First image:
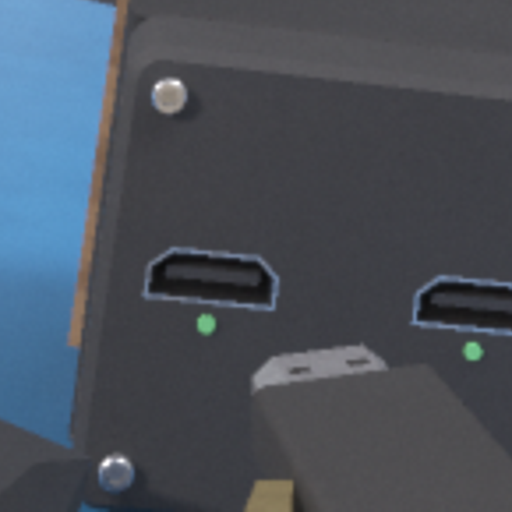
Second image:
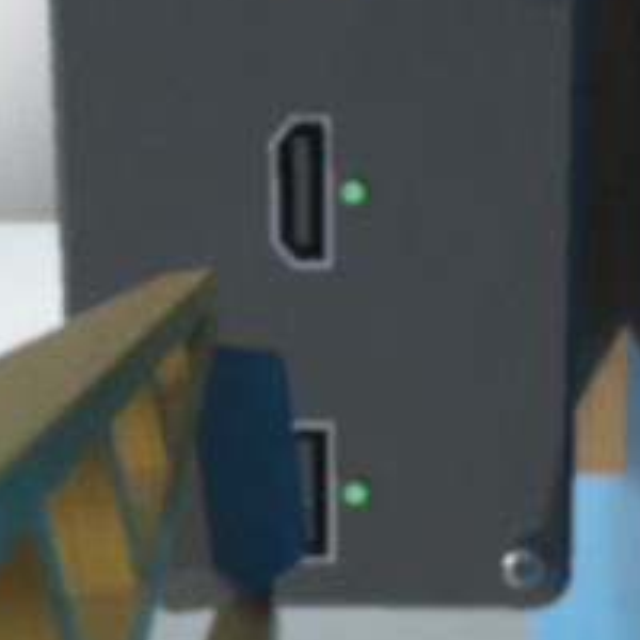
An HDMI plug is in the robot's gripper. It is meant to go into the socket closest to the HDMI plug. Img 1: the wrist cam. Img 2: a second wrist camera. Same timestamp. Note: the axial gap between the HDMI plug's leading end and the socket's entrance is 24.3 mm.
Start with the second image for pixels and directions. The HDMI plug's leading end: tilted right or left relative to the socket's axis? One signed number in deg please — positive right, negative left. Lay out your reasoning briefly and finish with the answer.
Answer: Leading end at [274, 453]
30 mm back along its center line: [214, 471]
If it were straight, that would be at [235, 543]
The difference has a component of 20.7 px left
At about 12.93 px/mm, that's 20.7 / 12.93 = 1.6 mm
Its back end leans asin(1.6 / 30) = 3° that way, so its leading end points right
Final answer: 3
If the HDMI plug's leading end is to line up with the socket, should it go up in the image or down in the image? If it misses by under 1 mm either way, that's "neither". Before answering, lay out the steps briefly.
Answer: Leading end at [274, 453], socket at [305, 492]
Gap along the axis ≈ 24.3 mm
Pushed straight in, it lands at [297, 402]
Its miss has a component of 90.5 px up in the image
Scale that way ≈ 9.03 px/mm
Offset = 90.5 / 9.03 = 10.0 mm
Final answer: Down
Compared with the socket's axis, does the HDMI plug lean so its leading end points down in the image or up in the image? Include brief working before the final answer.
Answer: Leading end at [274, 453]
30 mm back along its center line: [214, 471]
If it were straight, that would be at [235, 543]
The difference has a component of 69.8 px up in the image
At about 12.58 px/mm, that's 69.8 / 12.58 = 5.5 mm
Its back end leans asin(5.5 / 30) = 11° that way, so its leading end points down in the image
Final answer: Down
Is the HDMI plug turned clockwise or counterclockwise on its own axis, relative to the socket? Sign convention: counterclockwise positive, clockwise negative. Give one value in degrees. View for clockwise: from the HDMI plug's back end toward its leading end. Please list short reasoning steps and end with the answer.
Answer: Across its leading end, its midline runs from [264, 379] to [285, 527]
Matched to the socket, that would run from [275, 379] to [274, 528]
So it's rolled about 8° counterclockwise
Final answer: 8
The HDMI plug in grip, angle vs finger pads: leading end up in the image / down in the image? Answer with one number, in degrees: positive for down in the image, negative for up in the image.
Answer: 17
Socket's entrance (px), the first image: [212, 277]
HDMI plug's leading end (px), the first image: [316, 371]
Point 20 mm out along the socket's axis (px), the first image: [218, 351]
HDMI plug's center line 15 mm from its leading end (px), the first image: [362, 436]
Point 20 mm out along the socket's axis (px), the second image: [288, 544]
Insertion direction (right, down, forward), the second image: [0.08, -0.23, 0.97]
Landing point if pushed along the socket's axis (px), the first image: [297, 280]
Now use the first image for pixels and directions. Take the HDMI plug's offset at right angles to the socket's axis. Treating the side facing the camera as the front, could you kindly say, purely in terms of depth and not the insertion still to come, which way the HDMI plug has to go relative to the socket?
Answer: Toward the front
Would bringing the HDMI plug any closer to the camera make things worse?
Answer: No
